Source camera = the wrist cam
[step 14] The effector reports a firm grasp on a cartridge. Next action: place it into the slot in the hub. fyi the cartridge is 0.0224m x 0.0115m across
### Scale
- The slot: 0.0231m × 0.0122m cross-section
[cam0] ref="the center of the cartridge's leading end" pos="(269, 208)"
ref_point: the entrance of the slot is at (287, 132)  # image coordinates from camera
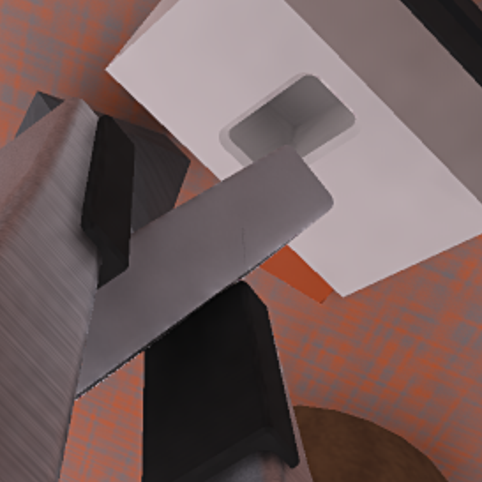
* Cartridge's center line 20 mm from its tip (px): (191, 260)
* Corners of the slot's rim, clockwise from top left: (221, 137), (308, 75), (358, 125), (267, 182)
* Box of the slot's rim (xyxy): [221, 75, 358, 182]
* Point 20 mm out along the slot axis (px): (249, 203)
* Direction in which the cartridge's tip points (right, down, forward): [0.62, -0.34, 0.71]
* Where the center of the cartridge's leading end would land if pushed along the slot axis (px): (317, 113)
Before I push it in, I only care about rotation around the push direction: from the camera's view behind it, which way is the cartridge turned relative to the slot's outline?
Counterclockwise
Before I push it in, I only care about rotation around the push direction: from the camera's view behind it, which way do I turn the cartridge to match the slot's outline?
Clockwise
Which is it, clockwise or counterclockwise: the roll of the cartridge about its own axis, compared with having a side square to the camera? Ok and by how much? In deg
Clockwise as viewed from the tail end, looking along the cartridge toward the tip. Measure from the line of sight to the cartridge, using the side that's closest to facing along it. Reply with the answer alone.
5° counterclockwise
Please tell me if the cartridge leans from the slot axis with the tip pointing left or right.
Right
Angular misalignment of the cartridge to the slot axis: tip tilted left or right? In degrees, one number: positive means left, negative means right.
-19
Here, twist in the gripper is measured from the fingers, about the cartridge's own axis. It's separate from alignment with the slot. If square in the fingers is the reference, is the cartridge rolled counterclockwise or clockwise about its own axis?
Counterclockwise
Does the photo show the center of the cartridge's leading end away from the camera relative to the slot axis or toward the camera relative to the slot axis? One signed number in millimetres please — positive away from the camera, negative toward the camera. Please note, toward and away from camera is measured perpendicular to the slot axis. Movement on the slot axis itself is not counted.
-6.6
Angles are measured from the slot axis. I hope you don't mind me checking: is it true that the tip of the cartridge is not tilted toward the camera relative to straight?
Yes
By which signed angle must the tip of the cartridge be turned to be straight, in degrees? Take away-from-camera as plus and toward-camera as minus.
-9°
